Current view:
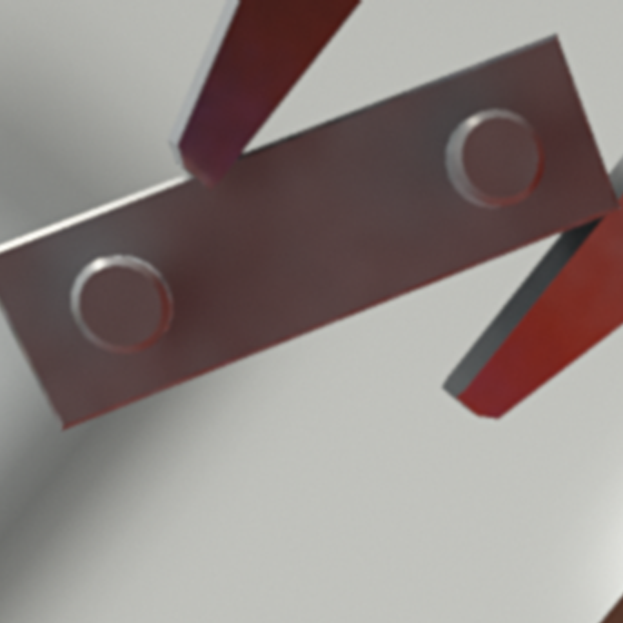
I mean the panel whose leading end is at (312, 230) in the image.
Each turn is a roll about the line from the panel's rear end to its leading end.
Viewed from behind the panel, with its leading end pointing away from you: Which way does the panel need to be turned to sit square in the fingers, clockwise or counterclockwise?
clockwise
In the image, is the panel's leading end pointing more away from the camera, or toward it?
toward
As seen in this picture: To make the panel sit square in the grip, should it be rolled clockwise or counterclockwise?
counterclockwise
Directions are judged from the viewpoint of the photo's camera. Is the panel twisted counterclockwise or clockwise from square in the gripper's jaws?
clockwise
